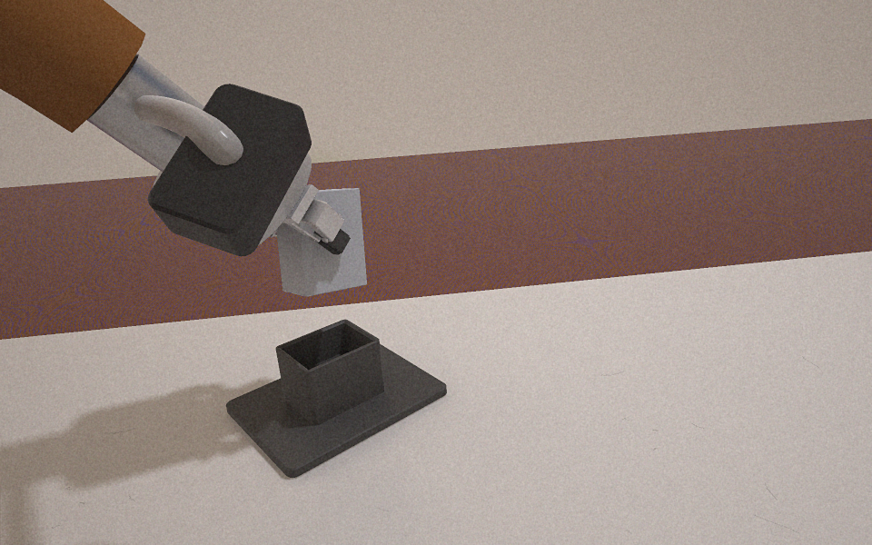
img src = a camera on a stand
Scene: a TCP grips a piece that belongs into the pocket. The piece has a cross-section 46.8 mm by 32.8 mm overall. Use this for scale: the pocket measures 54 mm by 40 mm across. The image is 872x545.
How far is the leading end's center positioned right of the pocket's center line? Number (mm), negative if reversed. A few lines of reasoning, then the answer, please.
Leading end at x=325, y=288, pocket at x=327, y=343
Gap along the axis ≈ 46.6 mm
Pushed straight in, it lands at x=333, y=347
Its miss has a component of 5.2 px right
Scale that way ≈ 1.42 px/mm
Offset = 5.2 / 1.42 = 3.7 mm
Final answer: 3.7

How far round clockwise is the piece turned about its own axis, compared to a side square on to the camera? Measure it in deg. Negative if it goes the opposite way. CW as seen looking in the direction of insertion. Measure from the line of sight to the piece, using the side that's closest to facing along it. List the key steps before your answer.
Across its leading end, its midline runs from x=295, y=294 to x=353, y=282
Square to the camera, that would run from x=291, y=291 to x=358, y=285
So it's rolled about 29° counterclockwise
Final answer: -29

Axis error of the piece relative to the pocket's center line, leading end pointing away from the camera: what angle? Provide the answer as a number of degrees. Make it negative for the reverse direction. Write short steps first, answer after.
If it were straight, the piece would be seen about 66° from end-on
It's seen about 80° from end-on
Its tail end leans 80 - 66 = 14° away from the camera, so its leading end points toward the camera
Final answer: -14

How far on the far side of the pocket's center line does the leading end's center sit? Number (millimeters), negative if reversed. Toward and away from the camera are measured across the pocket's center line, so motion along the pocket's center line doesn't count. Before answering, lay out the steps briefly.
Leading end at x=325, y=288, pocket at x=327, y=343
Gap along the axis ≈ 46.6 mm
Pushed straight in, it lands at x=333, y=347
Its miss has a component of 4.7 px toward the camera
Scale that way ≈ 0.69 px/mm
Offset = 4.7 / 0.69 = 6.8 mm
Final answer: -6.8

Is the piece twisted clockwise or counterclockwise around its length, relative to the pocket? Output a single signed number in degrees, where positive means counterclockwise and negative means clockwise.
1

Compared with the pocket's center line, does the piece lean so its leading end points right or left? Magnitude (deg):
left, 3°

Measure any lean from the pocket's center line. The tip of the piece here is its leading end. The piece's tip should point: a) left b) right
b
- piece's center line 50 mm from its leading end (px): x=318, y=215
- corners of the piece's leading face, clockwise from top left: x=283, y=291, x=341, y=280, x=365, y=285, x=306, y=296
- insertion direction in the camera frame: [0.05, 0.91, 0.40]
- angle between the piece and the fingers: 50°
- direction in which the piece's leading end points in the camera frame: [0.06, 0.98, 0.16]
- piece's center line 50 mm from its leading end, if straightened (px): x=315, y=218
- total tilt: 14°
